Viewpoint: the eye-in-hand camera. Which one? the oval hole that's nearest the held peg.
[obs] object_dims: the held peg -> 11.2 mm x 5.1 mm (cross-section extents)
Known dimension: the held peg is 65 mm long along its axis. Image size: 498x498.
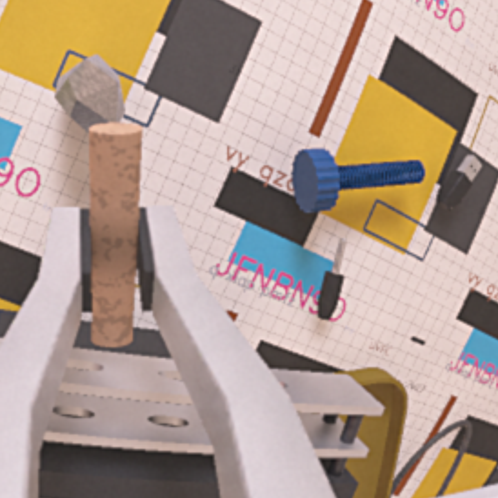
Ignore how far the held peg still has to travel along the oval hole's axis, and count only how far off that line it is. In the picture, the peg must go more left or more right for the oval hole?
More left
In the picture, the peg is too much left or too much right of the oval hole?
Too much right
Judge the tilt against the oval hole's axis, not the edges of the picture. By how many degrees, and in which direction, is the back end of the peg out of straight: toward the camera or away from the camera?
28°, toward the camera
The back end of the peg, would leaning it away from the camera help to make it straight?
Yes
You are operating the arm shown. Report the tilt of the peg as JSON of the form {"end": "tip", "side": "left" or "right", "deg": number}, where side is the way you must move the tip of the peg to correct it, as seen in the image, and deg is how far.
{"end": "tip", "side": "left", "deg": 7}
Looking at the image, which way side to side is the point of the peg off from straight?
Right
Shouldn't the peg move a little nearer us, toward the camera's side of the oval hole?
Yes
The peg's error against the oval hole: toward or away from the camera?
Away
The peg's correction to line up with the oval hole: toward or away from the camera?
Toward
